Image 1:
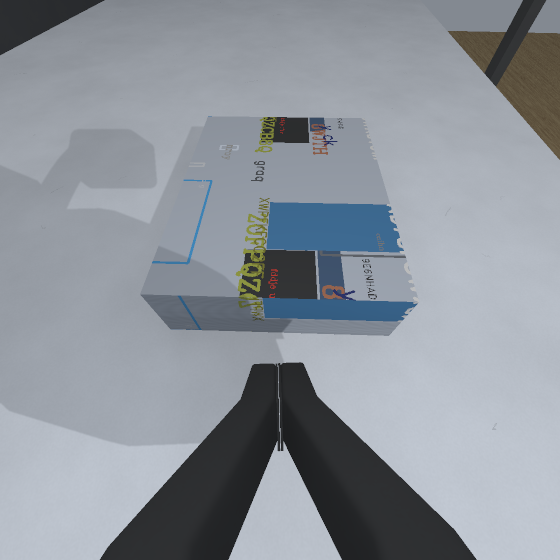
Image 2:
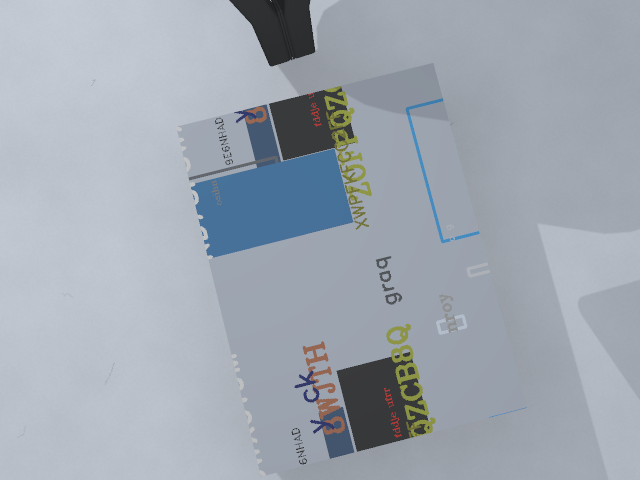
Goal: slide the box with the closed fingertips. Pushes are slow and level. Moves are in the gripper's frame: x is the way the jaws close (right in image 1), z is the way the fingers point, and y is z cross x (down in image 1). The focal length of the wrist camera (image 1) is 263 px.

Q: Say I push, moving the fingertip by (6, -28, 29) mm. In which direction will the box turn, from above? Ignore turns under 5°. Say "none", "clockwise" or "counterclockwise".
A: none
